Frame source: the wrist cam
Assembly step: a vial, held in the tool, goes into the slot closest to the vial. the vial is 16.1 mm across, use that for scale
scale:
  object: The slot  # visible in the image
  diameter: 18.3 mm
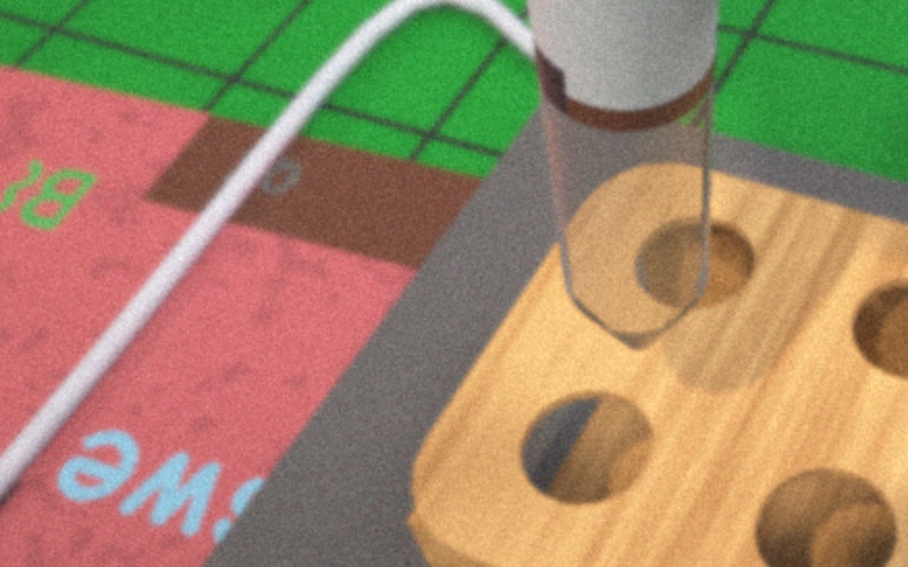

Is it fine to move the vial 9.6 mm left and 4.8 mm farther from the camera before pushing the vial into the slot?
Not yet. Tilt the vial's tail end 4° left and 8° farther from the camera, pivoting on its tip. Then make that move, and guide it straight in.
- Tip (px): [638, 336]
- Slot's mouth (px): [586, 445]
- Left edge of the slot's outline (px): [520, 462]
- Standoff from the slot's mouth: 27.0 mm
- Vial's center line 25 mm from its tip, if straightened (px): [609, 194]
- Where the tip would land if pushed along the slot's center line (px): [663, 457]
